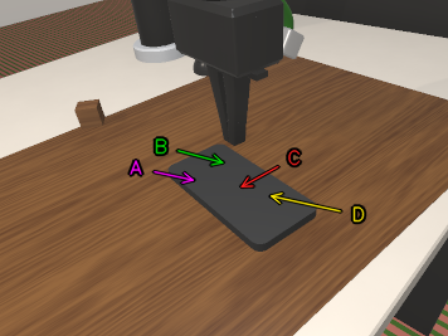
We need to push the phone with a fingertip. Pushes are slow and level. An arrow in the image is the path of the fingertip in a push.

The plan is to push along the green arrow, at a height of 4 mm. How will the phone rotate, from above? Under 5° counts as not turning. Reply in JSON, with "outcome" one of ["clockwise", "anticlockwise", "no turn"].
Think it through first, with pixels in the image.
The push goes from [177, 150] to [222, 162].
In the image, it goes mostly right.
The center of mass is at [236, 189].
The push's line passes above the center of mass.
Pushing right, above the center of mass, turns it clockwise.
Answer: {"outcome": "clockwise"}
